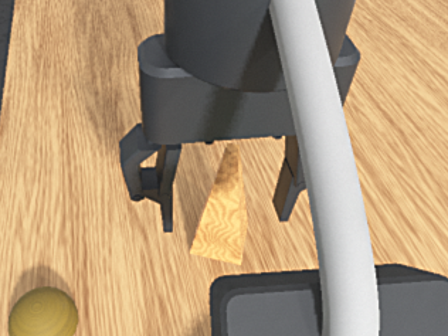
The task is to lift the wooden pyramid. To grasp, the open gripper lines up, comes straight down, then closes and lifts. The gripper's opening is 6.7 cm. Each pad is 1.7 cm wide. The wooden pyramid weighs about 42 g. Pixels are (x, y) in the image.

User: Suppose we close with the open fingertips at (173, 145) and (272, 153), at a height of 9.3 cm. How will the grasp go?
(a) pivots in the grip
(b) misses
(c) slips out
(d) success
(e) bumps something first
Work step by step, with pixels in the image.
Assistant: Way in: clear.
The fingers overlap it by 1.0 cm from their tips.
Width at the pads: 1.1 cm
Once gripped, the pads press on it about 10° from head-on.
Weight: about 42 g
Center of mass: (222, 214), 0.3 cm horizontally from the middle of where it's gripped
The pads can hold that.
Answer: d
